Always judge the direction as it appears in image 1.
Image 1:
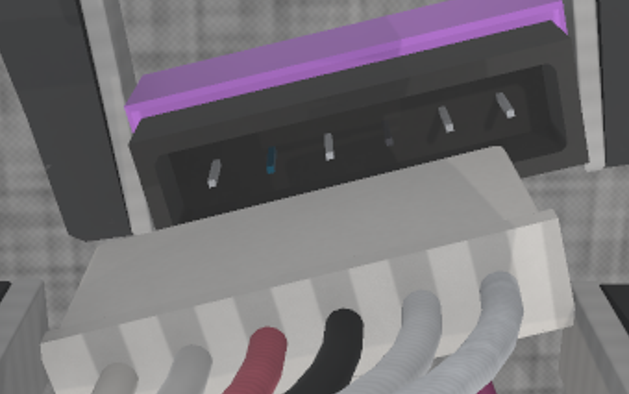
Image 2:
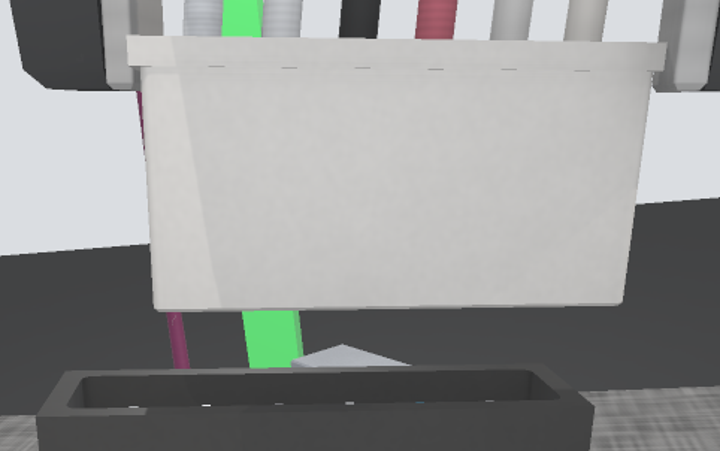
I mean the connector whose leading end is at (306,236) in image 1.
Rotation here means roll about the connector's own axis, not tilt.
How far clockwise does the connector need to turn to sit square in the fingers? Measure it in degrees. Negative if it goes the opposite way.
15

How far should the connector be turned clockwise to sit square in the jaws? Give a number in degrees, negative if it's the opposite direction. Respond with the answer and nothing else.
15
